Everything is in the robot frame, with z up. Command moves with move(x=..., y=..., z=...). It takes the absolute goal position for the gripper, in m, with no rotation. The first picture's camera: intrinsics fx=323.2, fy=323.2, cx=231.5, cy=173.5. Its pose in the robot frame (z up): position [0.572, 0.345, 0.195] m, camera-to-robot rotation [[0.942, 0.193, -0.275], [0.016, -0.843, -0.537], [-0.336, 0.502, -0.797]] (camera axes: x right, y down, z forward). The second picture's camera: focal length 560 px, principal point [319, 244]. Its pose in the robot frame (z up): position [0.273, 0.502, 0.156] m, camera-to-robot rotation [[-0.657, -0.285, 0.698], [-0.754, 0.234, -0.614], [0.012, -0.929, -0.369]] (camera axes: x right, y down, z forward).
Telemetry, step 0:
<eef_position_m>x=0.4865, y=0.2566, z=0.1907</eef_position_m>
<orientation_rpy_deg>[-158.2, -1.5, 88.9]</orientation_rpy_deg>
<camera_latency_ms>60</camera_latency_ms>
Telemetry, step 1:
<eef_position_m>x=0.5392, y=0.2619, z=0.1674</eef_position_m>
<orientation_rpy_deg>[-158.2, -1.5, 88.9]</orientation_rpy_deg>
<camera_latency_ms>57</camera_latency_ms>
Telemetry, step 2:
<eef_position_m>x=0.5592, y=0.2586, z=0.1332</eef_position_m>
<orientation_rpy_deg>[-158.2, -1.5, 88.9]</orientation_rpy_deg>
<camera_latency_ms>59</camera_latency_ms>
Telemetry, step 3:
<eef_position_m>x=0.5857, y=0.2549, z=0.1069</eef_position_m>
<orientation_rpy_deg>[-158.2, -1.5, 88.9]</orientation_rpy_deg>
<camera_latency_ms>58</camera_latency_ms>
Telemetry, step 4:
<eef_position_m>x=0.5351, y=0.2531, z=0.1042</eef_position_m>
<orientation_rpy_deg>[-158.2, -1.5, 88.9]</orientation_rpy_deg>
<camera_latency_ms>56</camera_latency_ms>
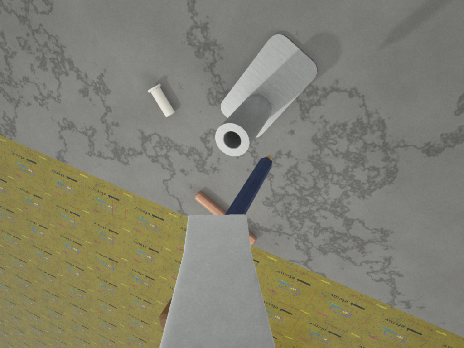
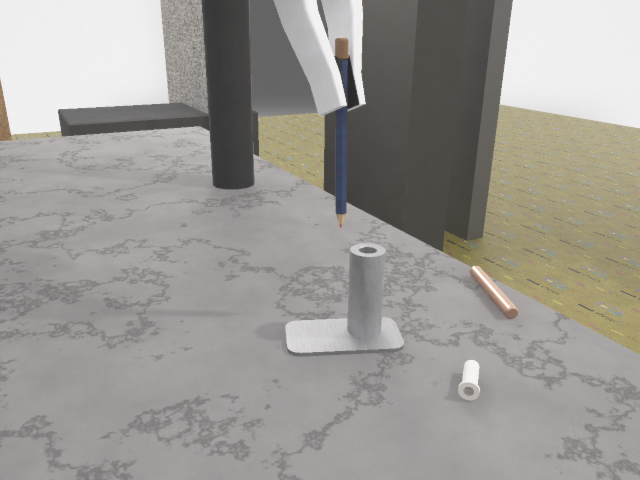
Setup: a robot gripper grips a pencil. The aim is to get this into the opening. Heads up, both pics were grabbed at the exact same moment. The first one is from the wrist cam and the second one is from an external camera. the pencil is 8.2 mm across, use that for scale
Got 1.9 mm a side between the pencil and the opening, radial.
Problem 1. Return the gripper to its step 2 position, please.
move(x=0.5592, y=0.2586, z=0.1332)
